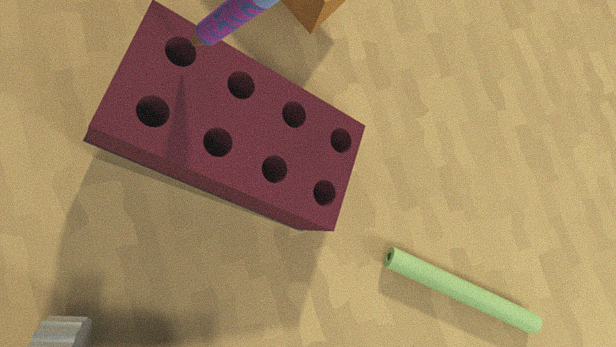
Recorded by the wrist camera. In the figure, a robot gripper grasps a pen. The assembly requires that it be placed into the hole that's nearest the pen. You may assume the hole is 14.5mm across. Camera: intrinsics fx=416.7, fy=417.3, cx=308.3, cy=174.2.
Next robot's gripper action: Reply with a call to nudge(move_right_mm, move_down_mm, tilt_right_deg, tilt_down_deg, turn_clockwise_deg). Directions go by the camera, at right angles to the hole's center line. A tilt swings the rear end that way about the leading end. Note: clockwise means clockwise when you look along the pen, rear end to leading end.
nudge(-2.5, 0.7, -9, -1, 0)
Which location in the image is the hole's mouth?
[180, 51]
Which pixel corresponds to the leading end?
[190, 45]
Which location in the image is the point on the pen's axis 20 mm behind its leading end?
[209, 31]
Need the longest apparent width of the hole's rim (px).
34 px
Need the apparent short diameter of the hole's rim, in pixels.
28 px
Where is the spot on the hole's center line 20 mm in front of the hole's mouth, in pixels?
[191, 35]
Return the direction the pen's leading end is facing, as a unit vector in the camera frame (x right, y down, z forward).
[-0.63, 0.06, 0.77]
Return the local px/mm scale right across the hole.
2.2
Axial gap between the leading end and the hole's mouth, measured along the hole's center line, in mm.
7.1 mm
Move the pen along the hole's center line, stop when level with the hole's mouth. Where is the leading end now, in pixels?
[186, 51]
